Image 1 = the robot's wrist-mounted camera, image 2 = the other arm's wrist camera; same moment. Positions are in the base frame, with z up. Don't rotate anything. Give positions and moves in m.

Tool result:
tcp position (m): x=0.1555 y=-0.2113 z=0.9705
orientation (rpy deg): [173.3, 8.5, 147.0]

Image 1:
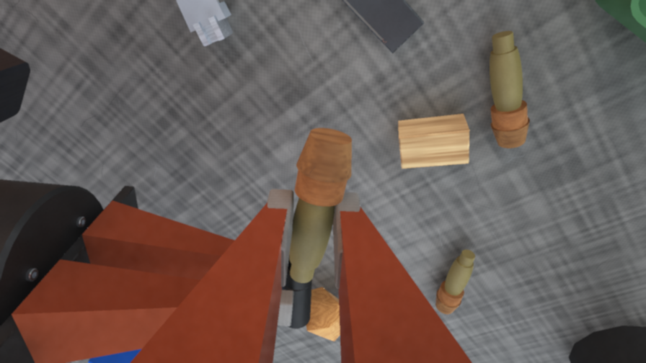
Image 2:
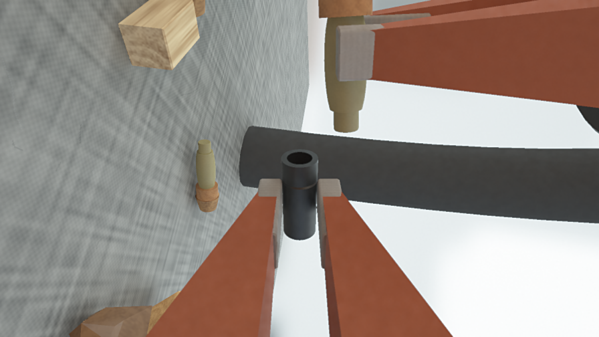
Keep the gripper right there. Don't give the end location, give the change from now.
x=0.0000 y=0.0000 z=0.0000
